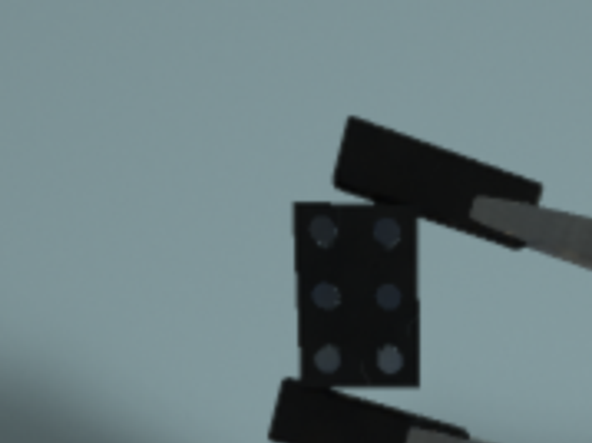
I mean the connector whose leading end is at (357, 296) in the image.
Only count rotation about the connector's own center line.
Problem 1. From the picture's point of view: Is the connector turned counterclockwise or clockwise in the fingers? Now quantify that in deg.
17° counterclockwise
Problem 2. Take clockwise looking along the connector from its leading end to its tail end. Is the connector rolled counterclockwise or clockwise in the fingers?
counterclockwise
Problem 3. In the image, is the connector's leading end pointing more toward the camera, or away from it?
toward
